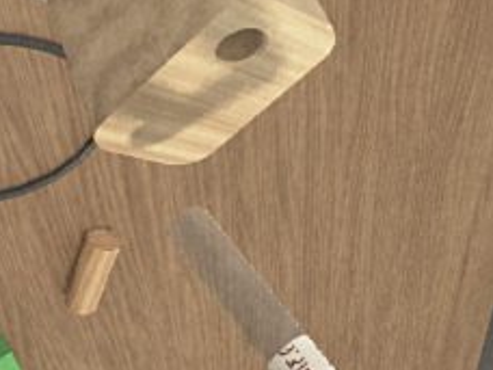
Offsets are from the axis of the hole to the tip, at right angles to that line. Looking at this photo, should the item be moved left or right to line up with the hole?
It should be moved right.
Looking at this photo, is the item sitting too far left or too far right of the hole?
It's sitting too far left.
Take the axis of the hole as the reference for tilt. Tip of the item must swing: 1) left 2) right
2
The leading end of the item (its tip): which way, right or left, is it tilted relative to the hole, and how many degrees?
Left, 15°
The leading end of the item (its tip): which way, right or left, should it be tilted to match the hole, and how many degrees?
Right, 15°
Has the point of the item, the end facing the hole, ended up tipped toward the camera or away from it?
Toward the camera
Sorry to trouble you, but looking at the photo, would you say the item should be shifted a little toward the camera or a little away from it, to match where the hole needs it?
toward
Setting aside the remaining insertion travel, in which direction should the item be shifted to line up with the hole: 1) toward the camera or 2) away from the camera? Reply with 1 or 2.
1
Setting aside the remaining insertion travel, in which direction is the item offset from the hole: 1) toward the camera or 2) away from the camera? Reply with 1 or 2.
2
